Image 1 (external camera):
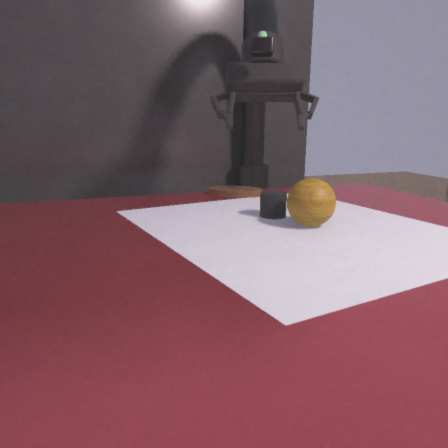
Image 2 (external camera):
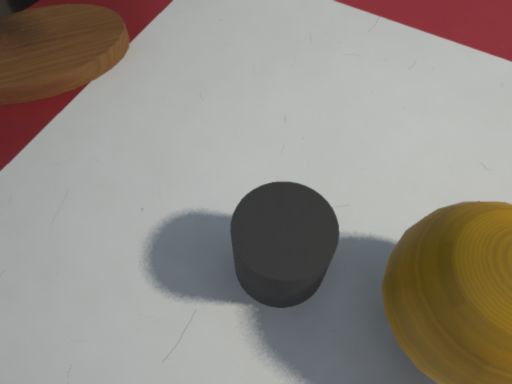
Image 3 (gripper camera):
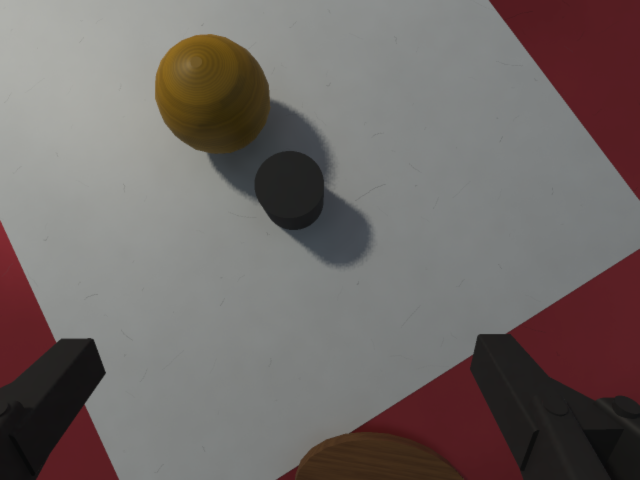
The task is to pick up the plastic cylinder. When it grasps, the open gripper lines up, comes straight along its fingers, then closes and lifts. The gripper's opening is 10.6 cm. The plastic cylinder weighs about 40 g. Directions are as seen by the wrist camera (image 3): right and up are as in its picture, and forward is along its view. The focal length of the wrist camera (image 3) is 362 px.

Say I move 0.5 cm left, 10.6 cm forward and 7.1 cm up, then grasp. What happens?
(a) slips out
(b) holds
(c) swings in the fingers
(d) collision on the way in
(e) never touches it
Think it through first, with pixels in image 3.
Open fingertips: (202, 174) and (386, 172)
Their height above the table: 3.4 cm
Way in: clear.
The fingers overlap it by 0.7 cm from their tips.
Width at the pads: 3.9 cm
Once gripped, the pads press on it head-on.
Weight: about 40 g
Center of mass: (291, 193)
The pads can hold that.
Answer: b

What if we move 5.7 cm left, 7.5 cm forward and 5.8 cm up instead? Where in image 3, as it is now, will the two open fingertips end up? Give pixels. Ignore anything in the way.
(75, 188) and (291, 186)

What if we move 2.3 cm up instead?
(100, 275) and (473, 271)
